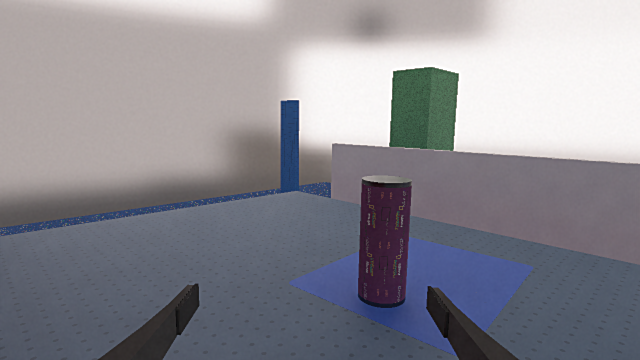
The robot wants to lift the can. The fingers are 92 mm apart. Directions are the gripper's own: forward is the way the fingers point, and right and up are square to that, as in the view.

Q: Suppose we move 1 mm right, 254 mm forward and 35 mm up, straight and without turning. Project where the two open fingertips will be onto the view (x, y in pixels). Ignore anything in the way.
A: [273, 154] and [358, 156]

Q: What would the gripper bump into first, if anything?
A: Nothing

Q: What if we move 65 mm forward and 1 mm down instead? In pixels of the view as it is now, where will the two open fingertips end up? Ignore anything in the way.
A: [235, 243] and [392, 245]

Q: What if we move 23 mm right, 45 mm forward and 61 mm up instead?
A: [269, 138] and [452, 141]
